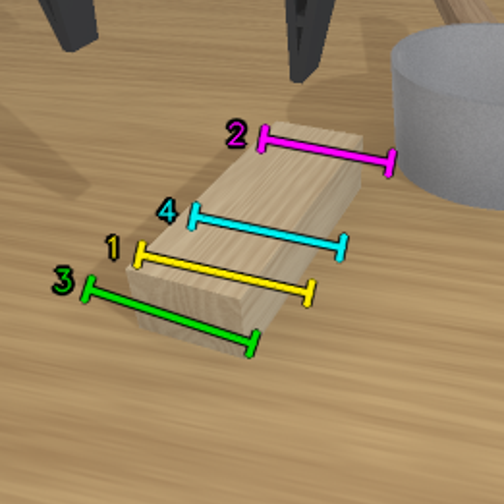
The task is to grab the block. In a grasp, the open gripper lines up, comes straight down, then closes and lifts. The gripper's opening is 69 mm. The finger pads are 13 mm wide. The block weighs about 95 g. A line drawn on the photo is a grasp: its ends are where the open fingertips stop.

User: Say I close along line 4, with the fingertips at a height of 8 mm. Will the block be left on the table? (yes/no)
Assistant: no
